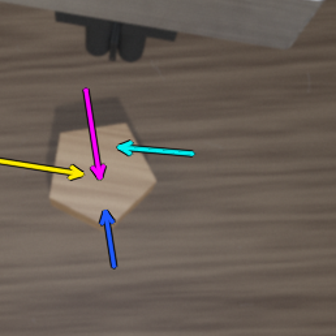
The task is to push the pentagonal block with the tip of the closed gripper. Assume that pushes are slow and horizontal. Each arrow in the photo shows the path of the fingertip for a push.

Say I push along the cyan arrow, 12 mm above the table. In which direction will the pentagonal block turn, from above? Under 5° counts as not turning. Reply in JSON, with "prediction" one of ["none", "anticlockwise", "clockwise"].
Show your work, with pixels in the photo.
The push goes from [192, 153] to [119, 147].
In the photo, it goes mostly left.
The center of mass is at [99, 177].
The push's line passes above the center of mass.
Pushing left, above the center of mass, turns it counterclockwise.
Answer: {"prediction": "anticlockwise"}
